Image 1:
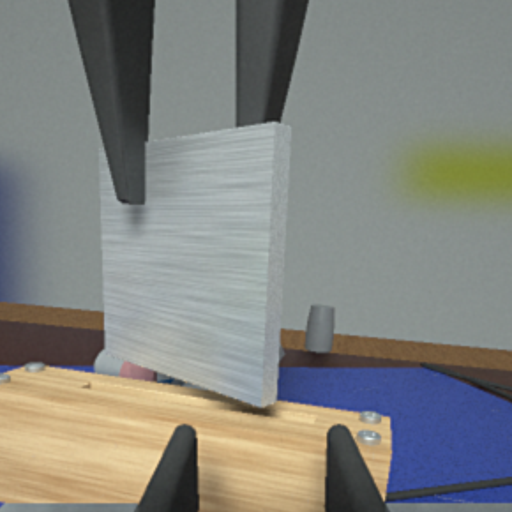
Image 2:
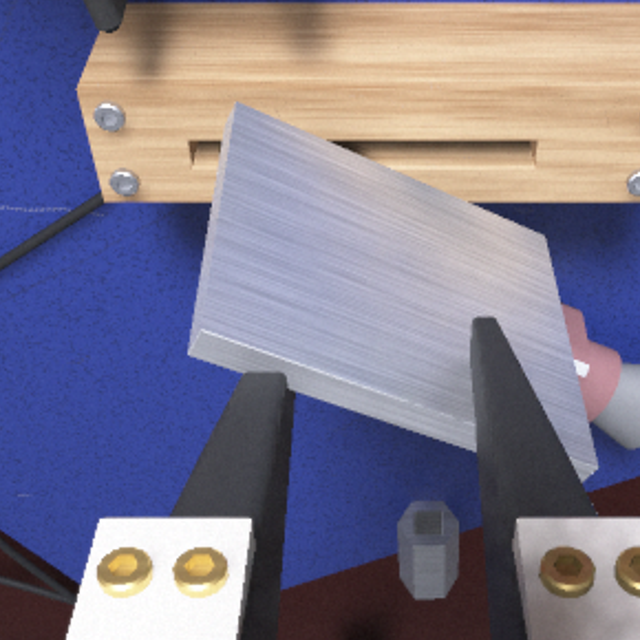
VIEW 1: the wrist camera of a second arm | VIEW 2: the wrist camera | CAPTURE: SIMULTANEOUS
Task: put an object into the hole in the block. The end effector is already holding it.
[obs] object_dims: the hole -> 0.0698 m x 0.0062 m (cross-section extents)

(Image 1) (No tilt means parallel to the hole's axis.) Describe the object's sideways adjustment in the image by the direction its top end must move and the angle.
Right, 2°

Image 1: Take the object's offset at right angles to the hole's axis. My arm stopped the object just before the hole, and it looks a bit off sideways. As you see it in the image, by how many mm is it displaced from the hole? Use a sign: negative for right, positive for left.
+4.7 mm

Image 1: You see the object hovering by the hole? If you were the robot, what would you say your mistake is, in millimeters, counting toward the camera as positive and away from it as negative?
-4.5 mm

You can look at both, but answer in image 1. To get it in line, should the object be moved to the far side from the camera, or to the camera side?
To the camera side, 4.5 mm.

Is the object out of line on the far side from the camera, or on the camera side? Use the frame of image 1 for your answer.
On the far side from the camera, 4.5 mm.
